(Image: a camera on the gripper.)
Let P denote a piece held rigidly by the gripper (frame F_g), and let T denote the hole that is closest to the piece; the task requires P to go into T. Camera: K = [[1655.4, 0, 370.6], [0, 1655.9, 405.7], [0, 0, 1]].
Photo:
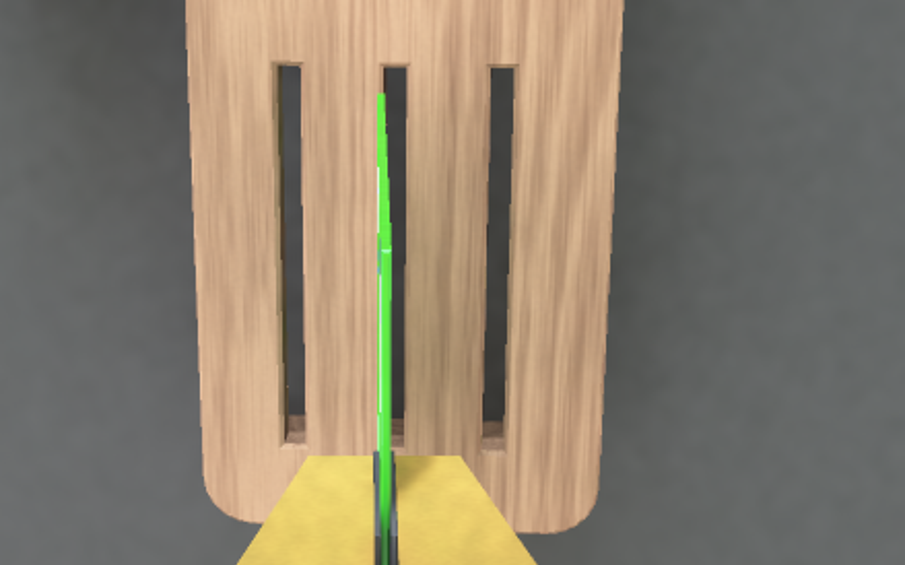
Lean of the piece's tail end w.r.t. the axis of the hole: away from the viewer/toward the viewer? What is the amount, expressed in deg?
toward, 2 degrees

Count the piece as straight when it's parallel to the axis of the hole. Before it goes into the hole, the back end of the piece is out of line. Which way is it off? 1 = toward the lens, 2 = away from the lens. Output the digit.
1

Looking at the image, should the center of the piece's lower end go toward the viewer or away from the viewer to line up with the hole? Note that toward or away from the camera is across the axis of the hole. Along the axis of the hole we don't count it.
toward

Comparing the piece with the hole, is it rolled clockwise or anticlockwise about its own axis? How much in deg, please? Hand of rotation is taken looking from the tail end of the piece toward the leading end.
0 degrees

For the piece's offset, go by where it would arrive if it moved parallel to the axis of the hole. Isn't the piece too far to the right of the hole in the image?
No

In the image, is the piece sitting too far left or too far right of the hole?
Left

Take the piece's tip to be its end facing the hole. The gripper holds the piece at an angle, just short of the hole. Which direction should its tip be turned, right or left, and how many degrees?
Right, 5 degrees

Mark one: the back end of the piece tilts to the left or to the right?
right
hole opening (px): [393, 265]
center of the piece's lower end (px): [380, 284]
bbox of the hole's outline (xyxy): [382, 67, 406, 449]
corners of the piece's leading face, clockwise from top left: [377, 103], [384, 103], [383, 452], [377, 452]
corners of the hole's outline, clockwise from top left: [382, 67], [406, 67], [404, 449], [382, 448]
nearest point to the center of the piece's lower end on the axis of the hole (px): [392, 272]
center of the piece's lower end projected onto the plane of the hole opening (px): [382, 278]
